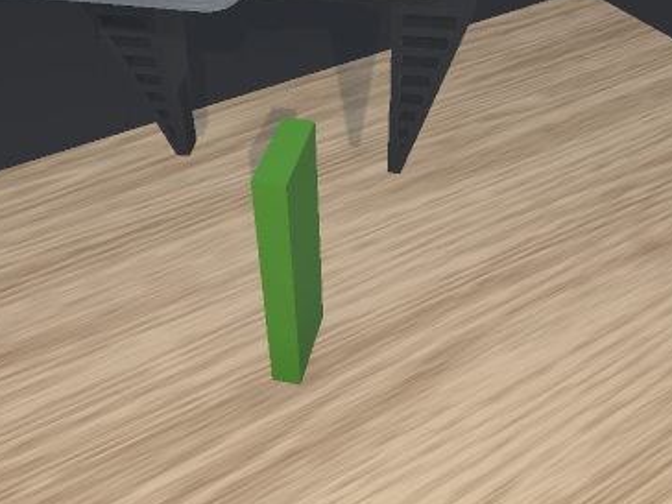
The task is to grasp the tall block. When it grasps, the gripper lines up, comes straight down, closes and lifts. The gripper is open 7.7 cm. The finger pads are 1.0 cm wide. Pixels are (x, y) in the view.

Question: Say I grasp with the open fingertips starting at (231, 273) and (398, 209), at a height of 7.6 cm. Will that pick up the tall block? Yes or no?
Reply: Yes
